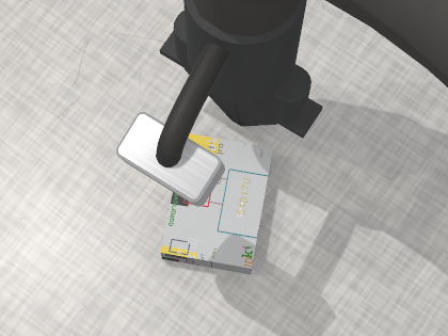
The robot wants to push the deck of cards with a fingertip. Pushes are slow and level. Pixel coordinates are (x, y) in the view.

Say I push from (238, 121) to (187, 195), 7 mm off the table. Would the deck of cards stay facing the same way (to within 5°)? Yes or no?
No
